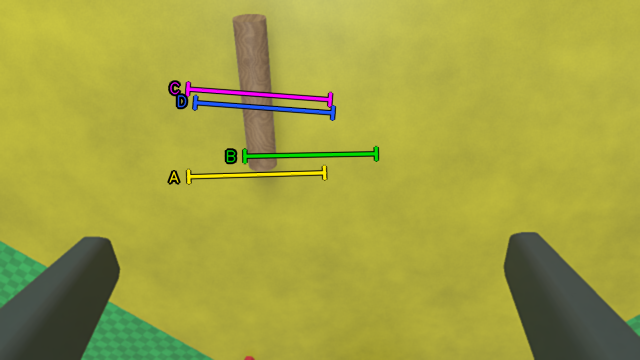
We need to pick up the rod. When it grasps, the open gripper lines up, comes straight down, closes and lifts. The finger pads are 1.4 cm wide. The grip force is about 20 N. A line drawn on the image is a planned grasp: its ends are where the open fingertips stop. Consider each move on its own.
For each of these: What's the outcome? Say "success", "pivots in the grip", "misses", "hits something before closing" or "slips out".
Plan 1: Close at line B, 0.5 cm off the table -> success
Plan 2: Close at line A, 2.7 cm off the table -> misses
